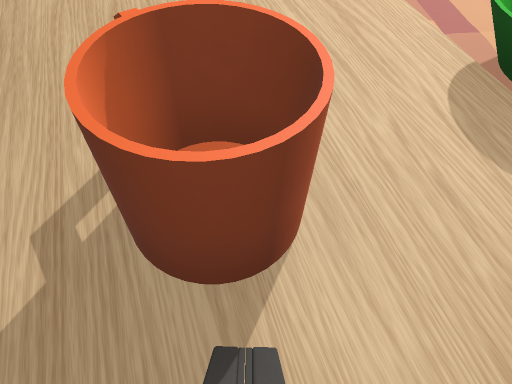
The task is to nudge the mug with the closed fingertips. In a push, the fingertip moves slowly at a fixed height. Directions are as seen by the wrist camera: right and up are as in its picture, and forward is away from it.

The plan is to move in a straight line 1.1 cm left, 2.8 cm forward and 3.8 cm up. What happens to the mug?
It slides along with almost no turn.
